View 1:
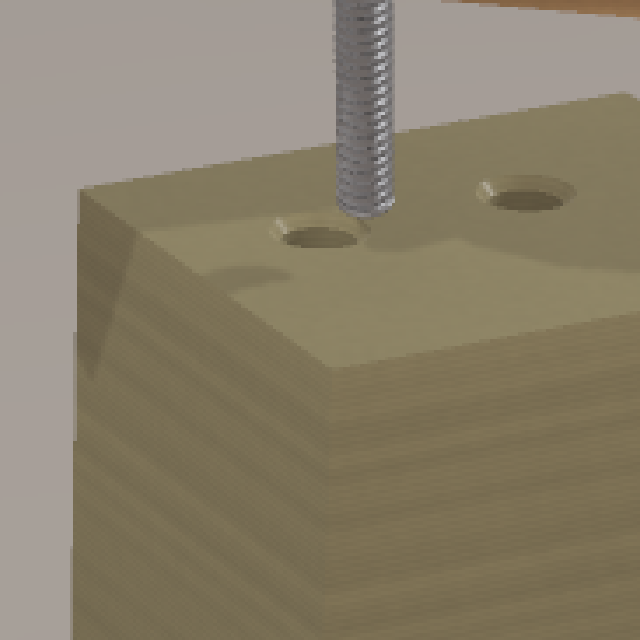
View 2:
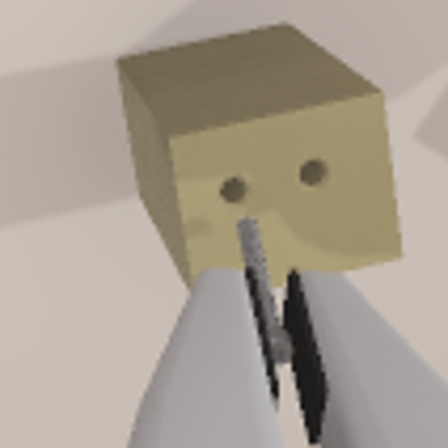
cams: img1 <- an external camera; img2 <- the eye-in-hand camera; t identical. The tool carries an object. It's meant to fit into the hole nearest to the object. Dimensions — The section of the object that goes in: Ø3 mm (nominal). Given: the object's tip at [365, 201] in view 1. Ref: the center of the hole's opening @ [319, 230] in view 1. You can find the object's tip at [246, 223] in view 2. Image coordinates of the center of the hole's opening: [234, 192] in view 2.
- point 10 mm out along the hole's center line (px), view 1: [325, 43]
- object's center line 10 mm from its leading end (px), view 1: [364, 44]
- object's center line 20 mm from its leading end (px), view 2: [268, 326]
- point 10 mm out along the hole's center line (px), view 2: [255, 220]
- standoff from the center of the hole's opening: 0.28 cm
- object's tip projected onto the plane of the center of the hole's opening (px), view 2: [241, 215]
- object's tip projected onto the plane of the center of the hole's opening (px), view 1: [363, 254]

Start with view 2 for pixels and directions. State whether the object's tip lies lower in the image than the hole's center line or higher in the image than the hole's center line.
lower

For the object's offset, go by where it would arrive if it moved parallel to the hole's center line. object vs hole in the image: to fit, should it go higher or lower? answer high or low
high

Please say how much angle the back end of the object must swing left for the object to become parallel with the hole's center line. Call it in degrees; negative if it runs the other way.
-8

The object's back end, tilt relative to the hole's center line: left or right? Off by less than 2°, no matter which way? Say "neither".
left

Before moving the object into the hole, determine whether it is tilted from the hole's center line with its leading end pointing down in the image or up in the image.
up

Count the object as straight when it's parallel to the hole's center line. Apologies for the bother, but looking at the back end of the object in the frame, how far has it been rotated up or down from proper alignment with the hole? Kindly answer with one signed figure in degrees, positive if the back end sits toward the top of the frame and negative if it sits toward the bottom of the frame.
-16°

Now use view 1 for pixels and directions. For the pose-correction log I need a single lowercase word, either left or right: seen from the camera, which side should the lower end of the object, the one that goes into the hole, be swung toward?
left

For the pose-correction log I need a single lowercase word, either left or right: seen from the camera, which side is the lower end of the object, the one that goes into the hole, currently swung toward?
right
